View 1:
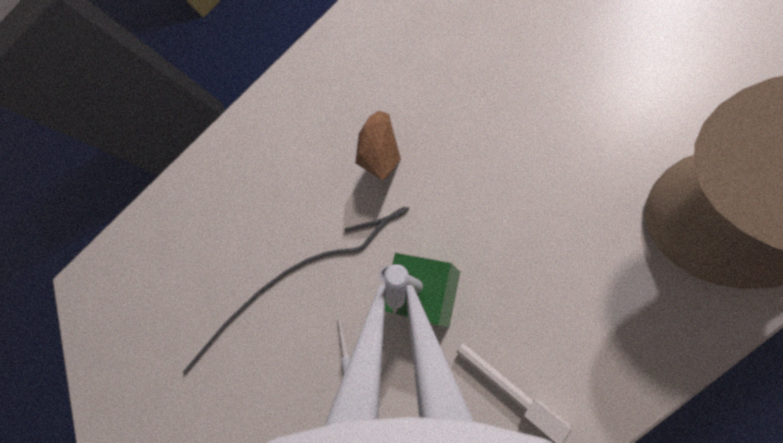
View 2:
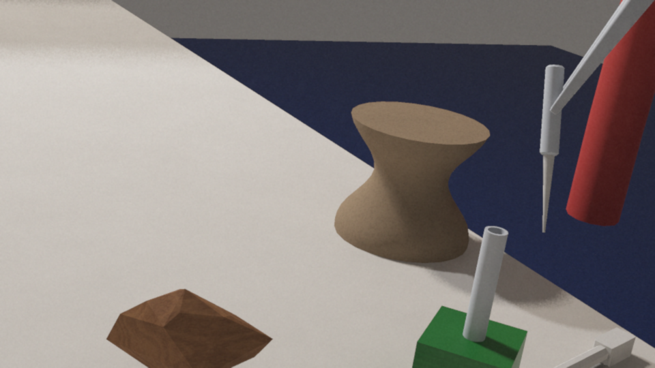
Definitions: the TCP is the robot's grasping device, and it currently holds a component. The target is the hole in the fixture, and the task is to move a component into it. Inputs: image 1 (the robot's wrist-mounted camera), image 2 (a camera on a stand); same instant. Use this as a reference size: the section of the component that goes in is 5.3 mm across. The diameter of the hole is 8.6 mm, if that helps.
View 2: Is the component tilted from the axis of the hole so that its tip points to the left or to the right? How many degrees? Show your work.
Tip at (543, 232)
50 mm back along its center line: (550, 131)
If it were straight, that would be at (566, 136)
The difference has a component of 15.5 px to the left
At about 2.11 px/mm, that's 15.5 / 2.11 = 7.3 mm
Its tail end leans asin(7.3 / 50) = 8° that way, so its tip points to the right
Answer: right, 8°
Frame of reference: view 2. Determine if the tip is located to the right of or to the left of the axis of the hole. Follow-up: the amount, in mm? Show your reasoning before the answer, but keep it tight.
Tip at (543, 232), hole at (496, 230)
Gap along the axis ≈ 1.4 mm
Pushed straight in, it lands at (543, 234)
Its miss has a component of 46.6 px to the right
Scale that way ≈ 2.08 px/mm
Offset = 46.6 / 2.08 = 22.4 mm
Answer: right, 22.4 mm
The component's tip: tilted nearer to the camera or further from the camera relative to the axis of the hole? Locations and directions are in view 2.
nearer
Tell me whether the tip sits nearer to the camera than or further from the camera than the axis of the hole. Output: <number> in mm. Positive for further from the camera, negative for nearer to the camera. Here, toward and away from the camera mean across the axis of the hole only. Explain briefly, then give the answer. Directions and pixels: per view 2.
View 2: tip at (543, 232), hole at (496, 230)
View 1: tip at (394, 312), hole at (387, 274)
Let g be the gap along the axis, d the offset away from view 2's camera, and s the offset to the right in view 2
s ≈ 22.4 mm
In view 2 it looks 4.2 mm out along the axis: 0.94 g + 0.35 d - 0.01 s = 4.2
In view 1 it looks -13.1 mm out along the axis: 0.4 g - 0.87 d - 0.27 s = -13.1
Solving: g = 1.4 mm, d = 8.8 mm
Answer: 8.8
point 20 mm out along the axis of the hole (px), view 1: (374, 268)
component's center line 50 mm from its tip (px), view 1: (395, 294)
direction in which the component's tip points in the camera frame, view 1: [0.00, 0.41, 0.91]
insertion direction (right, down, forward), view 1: [0.36, 0.30, 0.88]
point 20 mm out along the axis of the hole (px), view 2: (504, 192)
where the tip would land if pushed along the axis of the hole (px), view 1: (395, 312)
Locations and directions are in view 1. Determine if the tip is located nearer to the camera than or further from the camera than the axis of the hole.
nearer
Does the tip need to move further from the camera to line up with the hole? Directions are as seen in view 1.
yes
